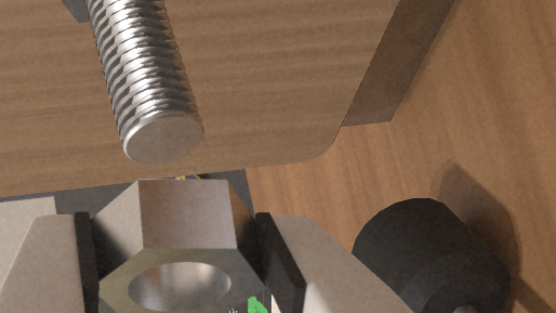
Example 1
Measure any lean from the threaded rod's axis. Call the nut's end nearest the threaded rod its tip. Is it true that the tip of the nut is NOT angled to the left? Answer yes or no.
yes
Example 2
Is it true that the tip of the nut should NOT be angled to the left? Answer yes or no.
no
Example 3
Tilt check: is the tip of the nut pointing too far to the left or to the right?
right
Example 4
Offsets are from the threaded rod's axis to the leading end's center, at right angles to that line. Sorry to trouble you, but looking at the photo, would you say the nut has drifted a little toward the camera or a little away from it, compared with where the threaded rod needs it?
toward
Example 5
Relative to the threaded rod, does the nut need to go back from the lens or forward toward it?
Back from the lens, 0.6 mm.
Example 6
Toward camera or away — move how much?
0.6 mm away from the camera.
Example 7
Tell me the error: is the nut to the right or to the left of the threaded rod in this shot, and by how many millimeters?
To the left, 1.6 millimeters
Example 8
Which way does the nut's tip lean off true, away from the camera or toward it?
Away
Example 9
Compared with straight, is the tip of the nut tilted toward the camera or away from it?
The tip is tilted 3° away from the camera.
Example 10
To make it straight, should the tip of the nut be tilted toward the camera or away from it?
The tip should be tilted 3° toward the camera.
